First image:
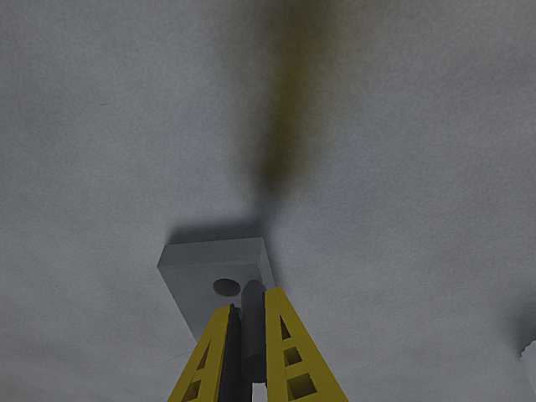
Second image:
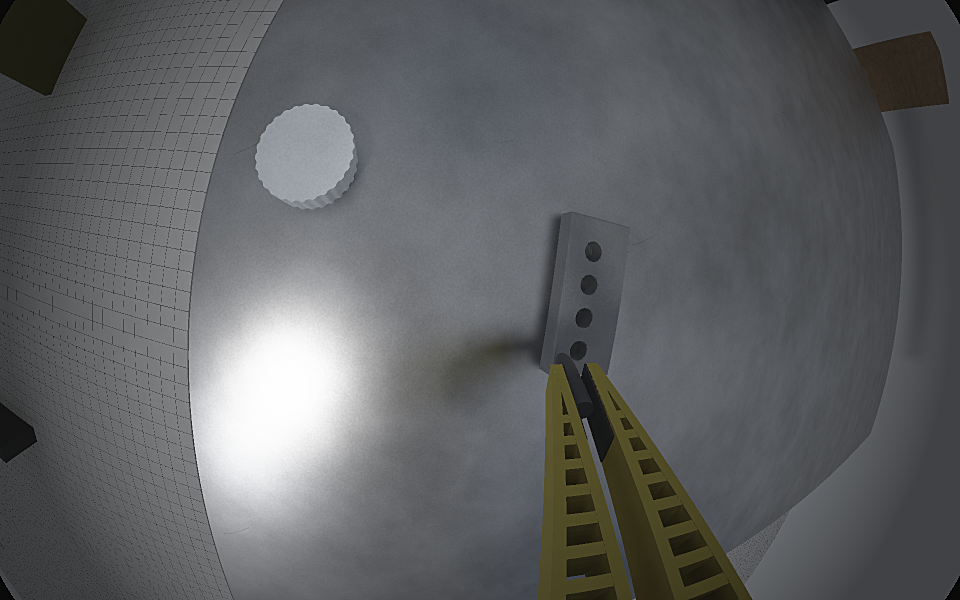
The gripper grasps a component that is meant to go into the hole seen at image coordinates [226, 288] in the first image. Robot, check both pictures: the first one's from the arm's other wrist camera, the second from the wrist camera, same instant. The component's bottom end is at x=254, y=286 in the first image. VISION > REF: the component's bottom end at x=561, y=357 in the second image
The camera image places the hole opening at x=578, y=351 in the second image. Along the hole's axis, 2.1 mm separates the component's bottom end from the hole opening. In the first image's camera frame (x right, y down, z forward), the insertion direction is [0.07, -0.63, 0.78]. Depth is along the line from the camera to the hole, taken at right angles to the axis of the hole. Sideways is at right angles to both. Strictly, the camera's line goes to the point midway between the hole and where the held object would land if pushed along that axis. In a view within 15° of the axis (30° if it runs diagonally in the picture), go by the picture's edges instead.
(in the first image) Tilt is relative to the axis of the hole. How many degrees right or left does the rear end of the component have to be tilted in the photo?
5° left.
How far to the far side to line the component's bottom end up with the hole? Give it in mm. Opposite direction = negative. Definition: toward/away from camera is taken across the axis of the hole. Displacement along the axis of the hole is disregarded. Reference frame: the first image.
5.3
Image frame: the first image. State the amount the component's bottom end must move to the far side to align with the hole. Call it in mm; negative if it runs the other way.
5.3
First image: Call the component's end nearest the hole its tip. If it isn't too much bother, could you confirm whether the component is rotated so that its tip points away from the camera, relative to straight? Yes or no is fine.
Yes
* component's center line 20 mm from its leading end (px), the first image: x=257, y=331
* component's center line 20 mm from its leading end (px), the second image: x=574, y=388
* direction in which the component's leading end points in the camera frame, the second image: [-0.02, -0.39, 0.92]
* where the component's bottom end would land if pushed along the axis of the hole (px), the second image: x=559, y=356
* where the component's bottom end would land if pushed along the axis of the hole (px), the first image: x=254, y=280
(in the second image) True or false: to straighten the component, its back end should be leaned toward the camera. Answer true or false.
false
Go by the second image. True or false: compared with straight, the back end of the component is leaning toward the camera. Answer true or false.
true
